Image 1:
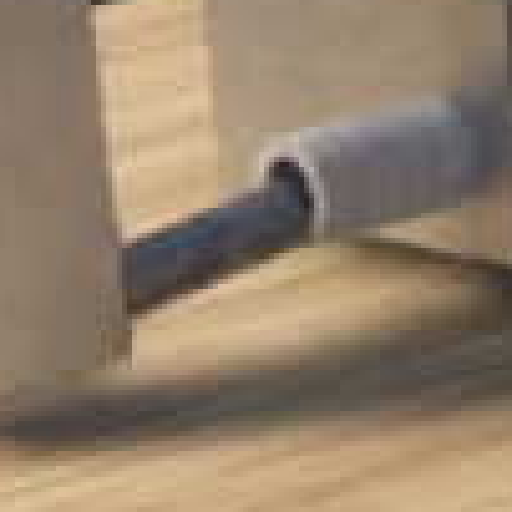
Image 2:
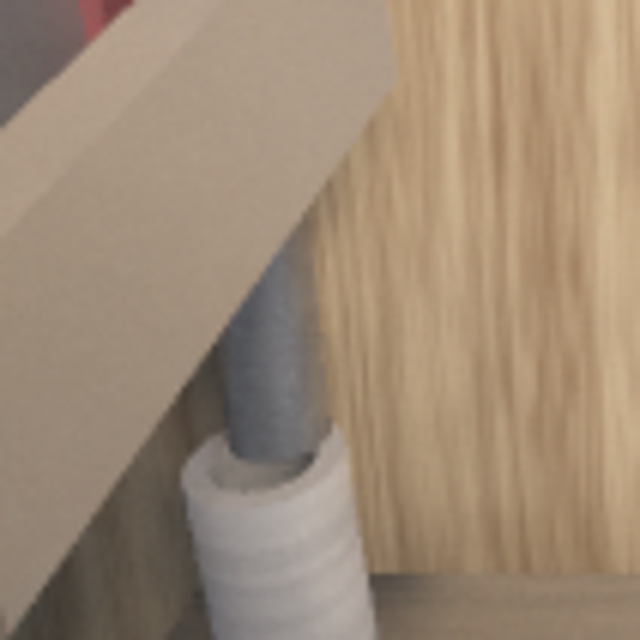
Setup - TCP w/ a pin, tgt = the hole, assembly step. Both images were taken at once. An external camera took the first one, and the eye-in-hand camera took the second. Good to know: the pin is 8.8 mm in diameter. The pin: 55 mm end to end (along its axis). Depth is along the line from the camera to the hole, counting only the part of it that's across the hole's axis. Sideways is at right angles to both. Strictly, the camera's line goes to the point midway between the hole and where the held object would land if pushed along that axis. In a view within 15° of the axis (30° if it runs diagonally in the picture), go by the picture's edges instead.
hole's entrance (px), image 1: [289, 194]
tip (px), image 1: [283, 215]
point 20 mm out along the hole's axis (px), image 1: [155, 230]
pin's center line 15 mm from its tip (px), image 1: [185, 257]
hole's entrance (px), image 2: [264, 460]
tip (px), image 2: [280, 436]
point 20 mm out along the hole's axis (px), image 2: [228, 271]
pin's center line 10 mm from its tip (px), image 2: [269, 337]
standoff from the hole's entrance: 0.7 mm
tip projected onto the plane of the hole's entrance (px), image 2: [281, 443]
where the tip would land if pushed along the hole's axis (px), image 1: [288, 213]

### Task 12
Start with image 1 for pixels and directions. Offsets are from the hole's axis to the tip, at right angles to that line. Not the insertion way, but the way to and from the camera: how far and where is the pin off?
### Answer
1.3 mm too far from the camera

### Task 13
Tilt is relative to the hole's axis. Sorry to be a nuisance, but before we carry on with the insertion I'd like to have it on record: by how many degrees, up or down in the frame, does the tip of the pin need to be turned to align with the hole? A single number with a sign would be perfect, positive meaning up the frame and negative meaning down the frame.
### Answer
-7°

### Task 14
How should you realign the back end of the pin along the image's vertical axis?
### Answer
Tilt it up

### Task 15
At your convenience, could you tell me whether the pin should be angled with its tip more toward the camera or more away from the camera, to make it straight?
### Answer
Away

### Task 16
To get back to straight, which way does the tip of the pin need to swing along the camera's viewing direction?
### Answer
Away from the camera
